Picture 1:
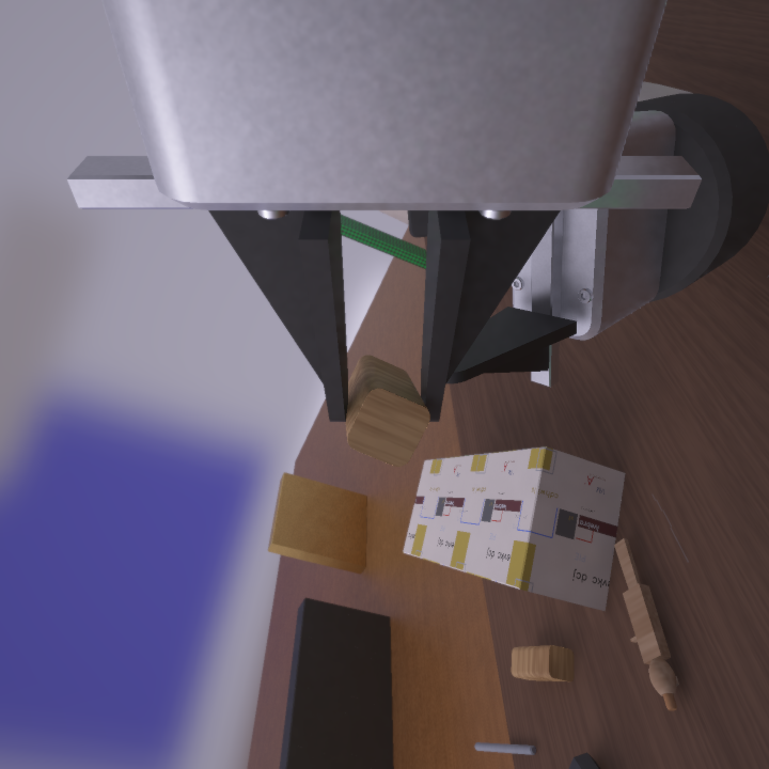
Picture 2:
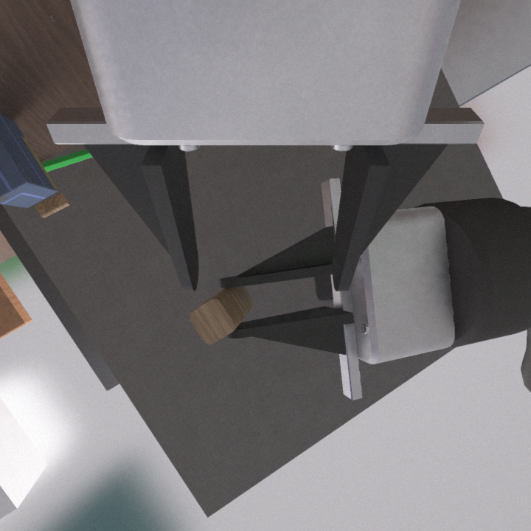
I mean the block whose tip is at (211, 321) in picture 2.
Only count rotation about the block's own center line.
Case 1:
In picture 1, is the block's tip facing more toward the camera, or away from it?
Away
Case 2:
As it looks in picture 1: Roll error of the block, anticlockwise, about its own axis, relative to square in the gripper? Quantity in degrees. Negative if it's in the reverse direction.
-26
